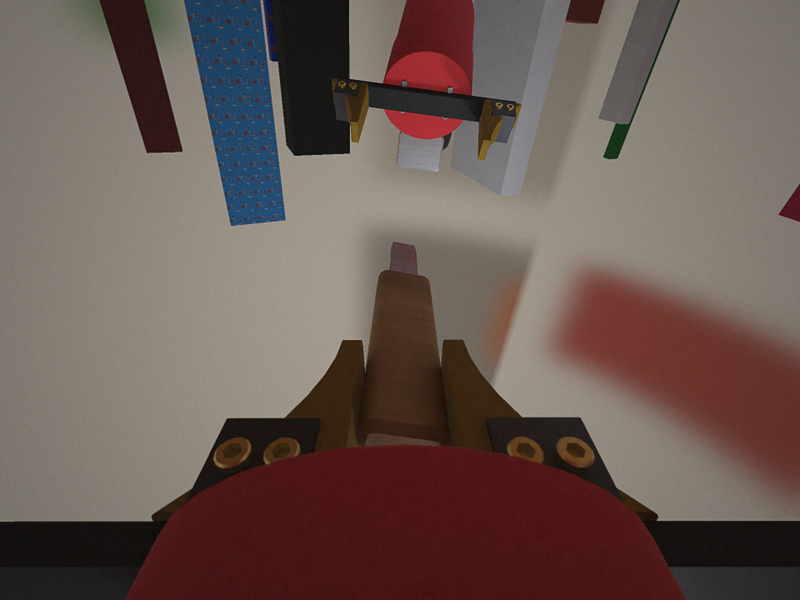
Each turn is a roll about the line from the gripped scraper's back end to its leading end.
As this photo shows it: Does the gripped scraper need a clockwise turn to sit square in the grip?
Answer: no
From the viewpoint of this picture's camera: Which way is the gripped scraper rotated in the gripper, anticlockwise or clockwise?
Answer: clockwise
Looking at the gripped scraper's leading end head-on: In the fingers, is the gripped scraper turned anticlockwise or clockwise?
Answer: anticlockwise
